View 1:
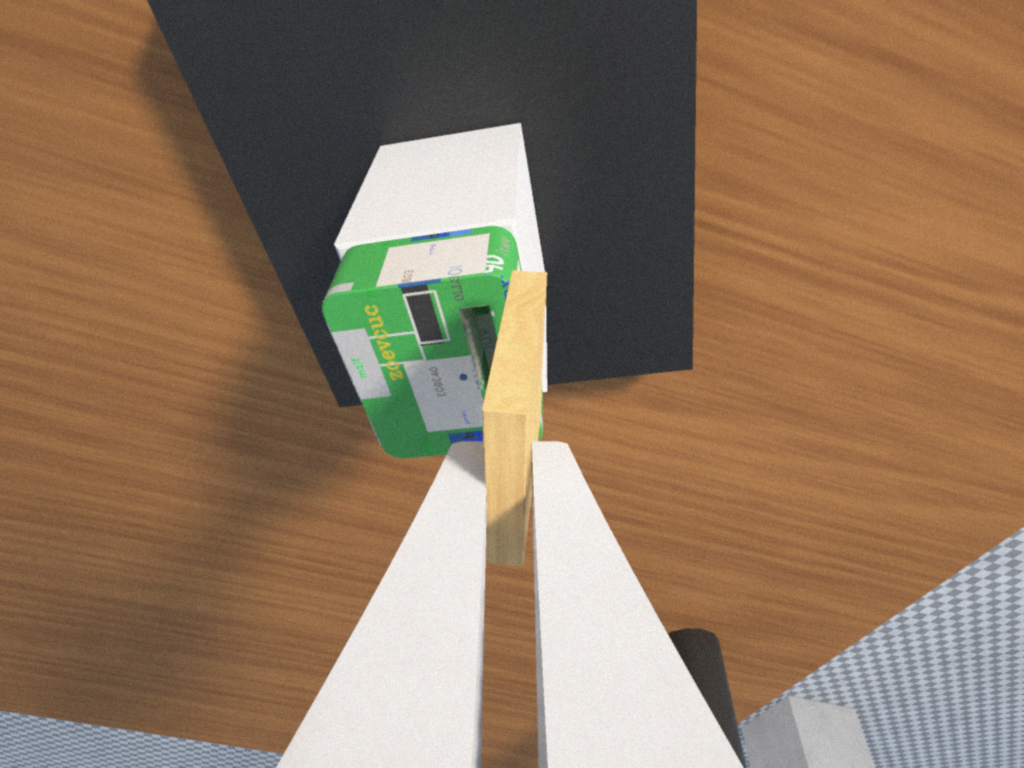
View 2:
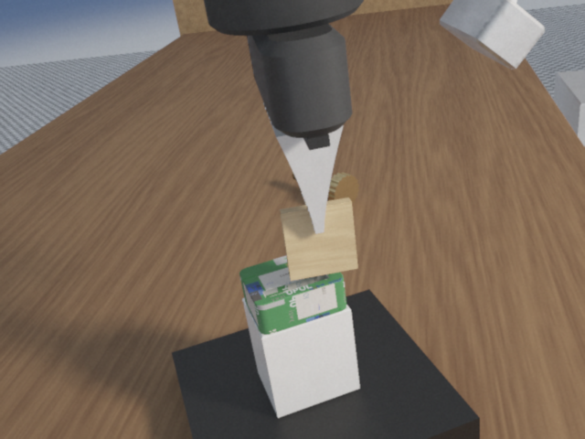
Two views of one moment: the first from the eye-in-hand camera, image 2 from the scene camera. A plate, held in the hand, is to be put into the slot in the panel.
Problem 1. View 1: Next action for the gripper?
Swing the plate's back end 5 degrees to the right, pivoting on its leading end. Turn it 10 degrees anticlockwise, as seen from its back end. Move the plate 8.4 mm to the left and 16.6 mm away from the viewer. Then push it straight in.
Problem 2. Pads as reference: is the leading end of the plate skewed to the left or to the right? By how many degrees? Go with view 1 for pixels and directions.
7 degrees right
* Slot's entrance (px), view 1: (490, 373)
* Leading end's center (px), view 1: (527, 349)
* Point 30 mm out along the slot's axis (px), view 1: (482, 465)
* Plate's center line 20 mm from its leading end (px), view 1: (518, 411)
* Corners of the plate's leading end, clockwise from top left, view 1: (512, 269), (546, 271), (540, 417), (511, 414)
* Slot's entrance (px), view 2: (295, 284)
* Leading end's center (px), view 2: (323, 272)
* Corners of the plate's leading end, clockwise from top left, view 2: (289, 275), (355, 263), (358, 268), (290, 280)
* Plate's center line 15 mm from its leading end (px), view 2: (320, 248)
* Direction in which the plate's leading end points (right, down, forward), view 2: [0.13, 0.91, 0.39]
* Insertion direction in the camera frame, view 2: [0.14, 0.88, 0.46]
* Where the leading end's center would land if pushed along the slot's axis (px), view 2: (325, 287)
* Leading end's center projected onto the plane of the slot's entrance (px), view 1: (528, 321)
